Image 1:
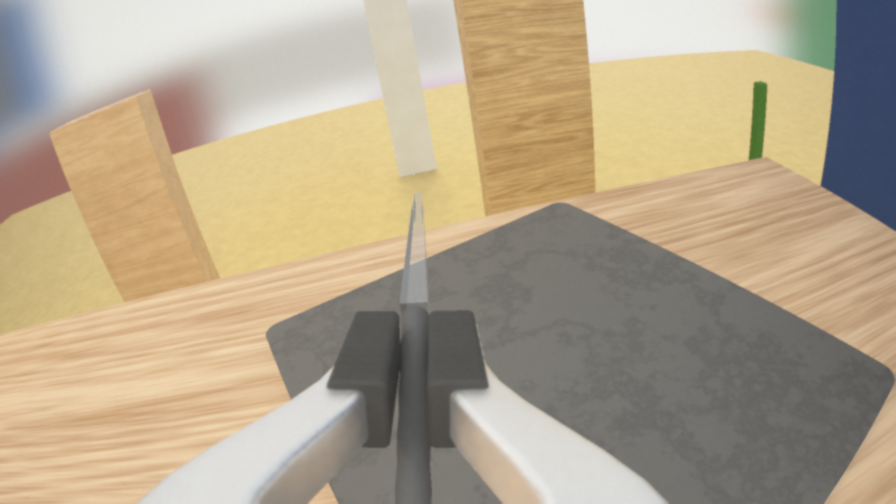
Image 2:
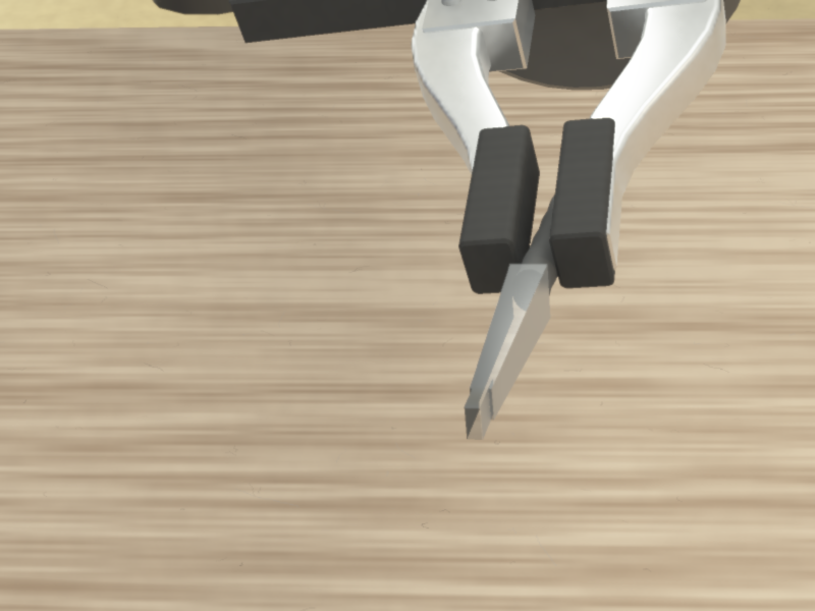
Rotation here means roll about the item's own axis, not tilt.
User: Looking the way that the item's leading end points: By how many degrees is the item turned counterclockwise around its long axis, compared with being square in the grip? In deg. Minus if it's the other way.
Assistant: +4.0
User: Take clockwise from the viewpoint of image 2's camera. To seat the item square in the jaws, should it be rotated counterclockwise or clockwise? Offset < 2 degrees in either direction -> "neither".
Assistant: counterclockwise
